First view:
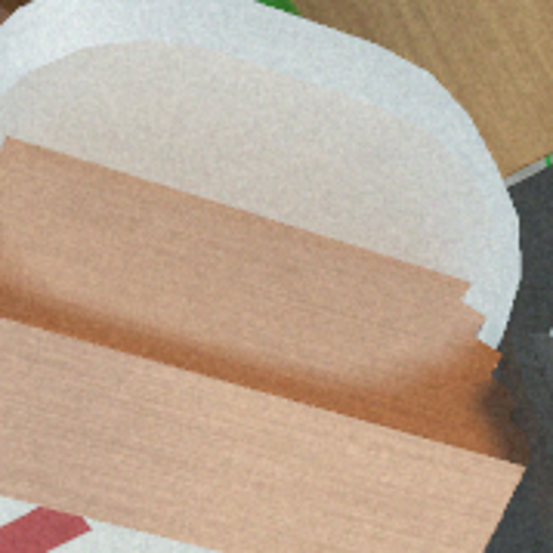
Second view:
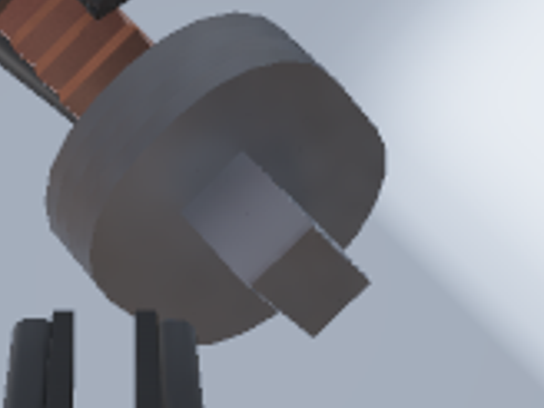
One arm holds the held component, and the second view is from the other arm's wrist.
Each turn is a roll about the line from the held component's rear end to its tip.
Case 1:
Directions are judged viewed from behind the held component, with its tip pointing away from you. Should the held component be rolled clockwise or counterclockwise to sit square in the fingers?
counterclockwise
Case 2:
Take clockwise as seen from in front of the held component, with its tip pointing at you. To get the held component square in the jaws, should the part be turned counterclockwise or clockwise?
clockwise
